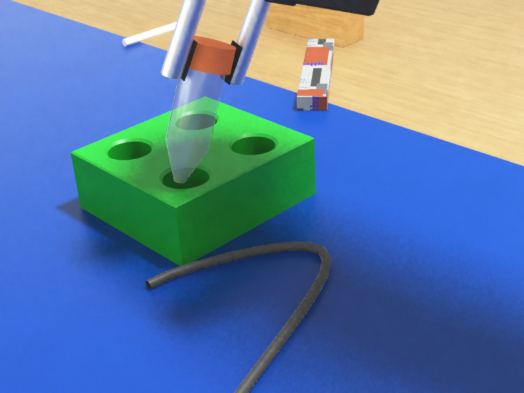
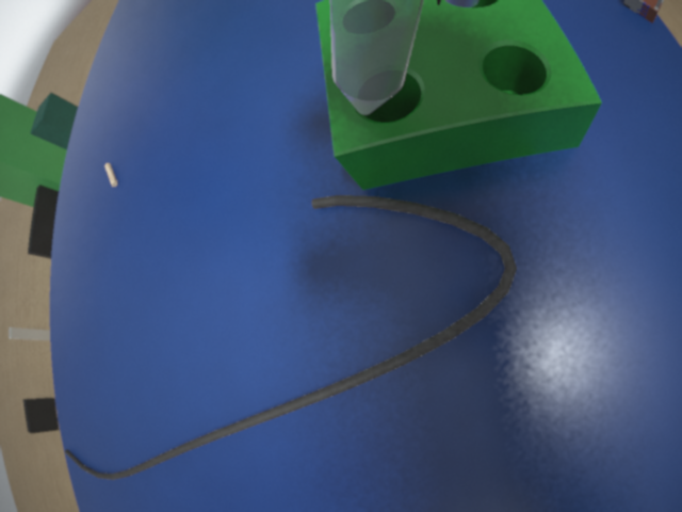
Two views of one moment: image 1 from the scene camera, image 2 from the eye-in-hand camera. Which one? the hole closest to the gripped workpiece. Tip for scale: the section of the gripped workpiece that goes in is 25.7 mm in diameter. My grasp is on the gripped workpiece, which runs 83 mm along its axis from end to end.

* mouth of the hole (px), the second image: (387, 92)
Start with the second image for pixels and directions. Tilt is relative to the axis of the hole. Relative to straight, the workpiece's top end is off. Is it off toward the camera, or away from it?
toward
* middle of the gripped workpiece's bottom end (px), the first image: (179, 181)
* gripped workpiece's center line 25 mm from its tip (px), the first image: (188, 141)
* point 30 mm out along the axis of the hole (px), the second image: (367, 46)
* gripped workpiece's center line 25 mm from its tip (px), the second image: (369, 69)
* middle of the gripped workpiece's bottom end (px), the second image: (364, 108)
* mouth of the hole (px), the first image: (185, 175)
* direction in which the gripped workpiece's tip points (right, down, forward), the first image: [-0.23, 0.93, 0.29]
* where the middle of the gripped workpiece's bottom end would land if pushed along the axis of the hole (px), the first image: (179, 186)
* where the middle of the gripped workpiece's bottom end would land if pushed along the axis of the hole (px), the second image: (366, 112)
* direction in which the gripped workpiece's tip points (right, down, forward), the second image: [0.00, 0.18, 0.98]
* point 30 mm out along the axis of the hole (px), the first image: (180, 130)
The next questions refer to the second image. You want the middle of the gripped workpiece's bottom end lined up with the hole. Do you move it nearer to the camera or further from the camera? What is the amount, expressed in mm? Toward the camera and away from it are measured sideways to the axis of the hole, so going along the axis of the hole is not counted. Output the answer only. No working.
5 mm further
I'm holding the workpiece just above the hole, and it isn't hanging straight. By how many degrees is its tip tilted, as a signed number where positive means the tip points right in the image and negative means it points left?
-19°
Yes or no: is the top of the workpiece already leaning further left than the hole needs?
no
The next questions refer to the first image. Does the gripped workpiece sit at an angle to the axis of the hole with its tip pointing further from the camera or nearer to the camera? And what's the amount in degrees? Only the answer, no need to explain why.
10 deg nearer
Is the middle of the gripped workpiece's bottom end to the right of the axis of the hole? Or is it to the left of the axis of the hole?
left
